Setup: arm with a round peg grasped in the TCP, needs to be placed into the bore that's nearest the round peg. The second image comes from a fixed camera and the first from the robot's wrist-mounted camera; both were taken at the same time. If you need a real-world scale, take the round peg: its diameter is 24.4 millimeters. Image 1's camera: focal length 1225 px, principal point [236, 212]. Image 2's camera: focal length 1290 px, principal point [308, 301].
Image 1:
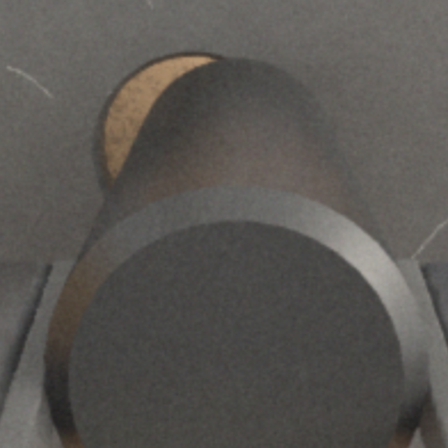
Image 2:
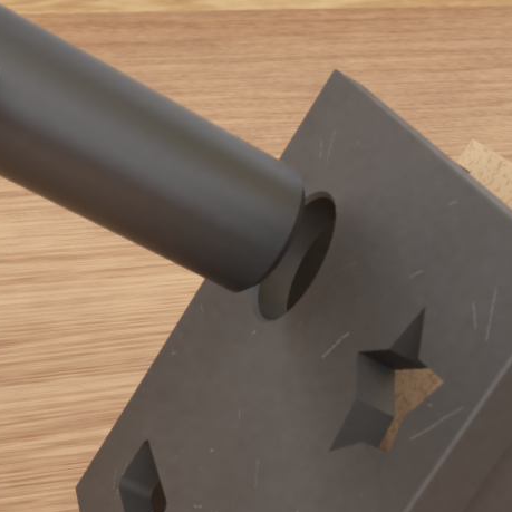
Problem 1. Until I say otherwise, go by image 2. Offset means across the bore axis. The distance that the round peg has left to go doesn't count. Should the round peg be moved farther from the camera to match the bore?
Yes
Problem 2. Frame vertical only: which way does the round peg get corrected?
Toward the bottom
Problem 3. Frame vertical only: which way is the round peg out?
Toward the top
